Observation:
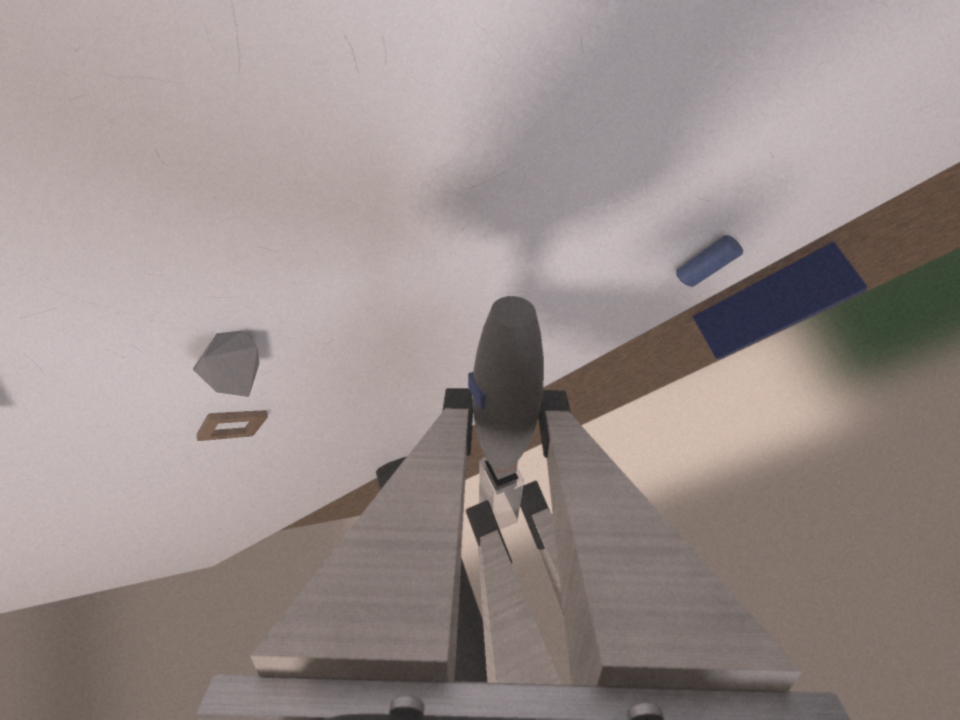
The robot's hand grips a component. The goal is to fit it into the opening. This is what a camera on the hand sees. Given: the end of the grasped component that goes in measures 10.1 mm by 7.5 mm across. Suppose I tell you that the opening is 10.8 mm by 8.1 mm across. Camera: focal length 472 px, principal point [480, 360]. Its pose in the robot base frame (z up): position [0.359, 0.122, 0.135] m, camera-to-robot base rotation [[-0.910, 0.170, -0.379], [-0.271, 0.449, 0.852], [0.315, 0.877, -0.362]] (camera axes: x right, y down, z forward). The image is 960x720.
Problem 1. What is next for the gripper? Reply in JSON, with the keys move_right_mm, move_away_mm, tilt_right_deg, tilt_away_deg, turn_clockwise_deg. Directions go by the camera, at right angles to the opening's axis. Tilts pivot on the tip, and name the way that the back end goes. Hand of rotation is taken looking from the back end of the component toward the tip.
{"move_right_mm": 0.2, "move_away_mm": -0.1, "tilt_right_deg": 0, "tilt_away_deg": 0, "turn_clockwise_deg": 0}

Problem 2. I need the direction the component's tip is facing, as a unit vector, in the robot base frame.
[-0.16, 0.93, 0.32]

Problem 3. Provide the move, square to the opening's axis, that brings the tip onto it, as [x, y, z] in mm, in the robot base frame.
[-0.1, -0.1, 0.2]

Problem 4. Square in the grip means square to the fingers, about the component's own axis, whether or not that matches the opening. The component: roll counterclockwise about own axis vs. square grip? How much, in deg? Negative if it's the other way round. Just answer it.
24.9

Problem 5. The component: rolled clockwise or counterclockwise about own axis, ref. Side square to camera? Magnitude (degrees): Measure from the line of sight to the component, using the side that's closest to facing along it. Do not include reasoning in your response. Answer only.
29.3° counterclockwise

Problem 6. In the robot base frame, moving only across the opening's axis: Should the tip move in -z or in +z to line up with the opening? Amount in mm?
0.2 mm +z

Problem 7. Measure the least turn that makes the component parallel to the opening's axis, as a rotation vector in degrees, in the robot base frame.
[0, 0, 0]

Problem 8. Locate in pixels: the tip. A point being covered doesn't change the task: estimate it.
[501, 465]

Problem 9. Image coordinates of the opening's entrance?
[501, 469]

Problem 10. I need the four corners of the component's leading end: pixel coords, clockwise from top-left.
[487, 457], [504, 451], [515, 472], [498, 479]

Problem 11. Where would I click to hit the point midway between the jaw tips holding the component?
[505, 397]

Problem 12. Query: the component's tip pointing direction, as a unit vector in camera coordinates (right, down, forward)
[-0.01, 0.67, 0.74]

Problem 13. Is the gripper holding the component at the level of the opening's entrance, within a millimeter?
No

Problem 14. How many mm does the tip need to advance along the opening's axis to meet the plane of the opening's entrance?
3.2 mm

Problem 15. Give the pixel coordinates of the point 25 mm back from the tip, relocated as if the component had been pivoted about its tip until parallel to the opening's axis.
[504, 426]

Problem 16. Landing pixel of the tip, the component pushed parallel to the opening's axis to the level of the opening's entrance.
[501, 469]
